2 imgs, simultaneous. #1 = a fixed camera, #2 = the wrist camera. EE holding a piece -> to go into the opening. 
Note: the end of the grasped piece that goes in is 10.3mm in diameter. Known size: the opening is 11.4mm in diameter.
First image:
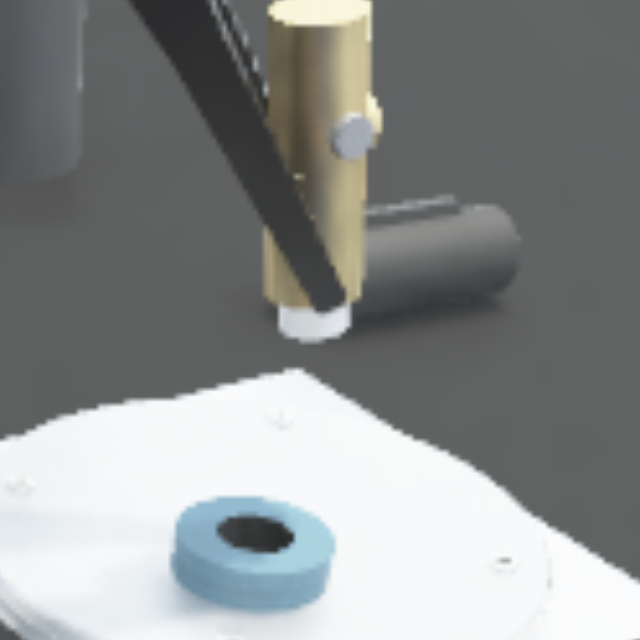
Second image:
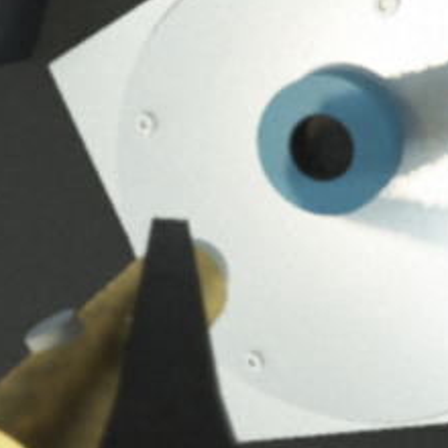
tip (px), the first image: (313, 326)
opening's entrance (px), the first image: (255, 533)
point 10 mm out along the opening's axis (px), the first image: (265, 474)
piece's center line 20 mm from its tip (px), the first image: (316, 197)
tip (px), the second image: (198, 268)
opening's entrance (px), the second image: (320, 148)
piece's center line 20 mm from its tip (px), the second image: (133, 337)
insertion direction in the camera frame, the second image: [0.54, -0.36, 0.76]
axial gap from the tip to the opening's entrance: 28.8 mm
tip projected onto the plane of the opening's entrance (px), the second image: (282, 206)
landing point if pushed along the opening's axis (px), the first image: (283, 497)

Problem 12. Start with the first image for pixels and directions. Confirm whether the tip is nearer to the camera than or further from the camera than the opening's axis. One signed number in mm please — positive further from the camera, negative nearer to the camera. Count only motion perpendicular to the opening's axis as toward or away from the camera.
12.8

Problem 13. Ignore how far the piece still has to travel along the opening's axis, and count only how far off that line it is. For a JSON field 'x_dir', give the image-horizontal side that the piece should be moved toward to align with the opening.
left

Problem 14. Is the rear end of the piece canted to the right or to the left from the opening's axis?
left

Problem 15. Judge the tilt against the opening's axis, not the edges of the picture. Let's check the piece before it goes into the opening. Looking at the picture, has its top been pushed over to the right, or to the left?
Left

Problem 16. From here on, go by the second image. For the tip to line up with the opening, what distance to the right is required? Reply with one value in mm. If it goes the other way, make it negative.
6.1
